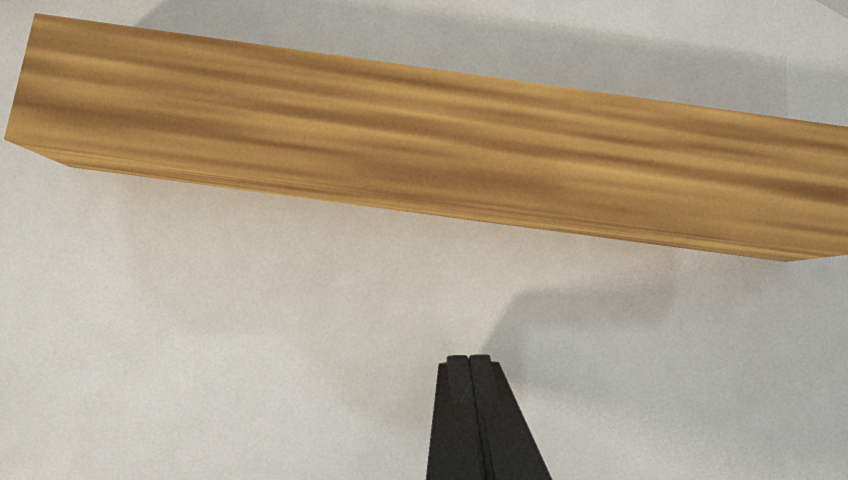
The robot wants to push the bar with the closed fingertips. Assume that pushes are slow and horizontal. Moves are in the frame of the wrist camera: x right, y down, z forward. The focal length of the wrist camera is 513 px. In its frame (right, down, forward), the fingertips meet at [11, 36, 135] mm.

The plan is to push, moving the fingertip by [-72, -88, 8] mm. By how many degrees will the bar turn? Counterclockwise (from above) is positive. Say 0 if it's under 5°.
-17

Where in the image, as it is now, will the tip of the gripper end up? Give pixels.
[204, 55]
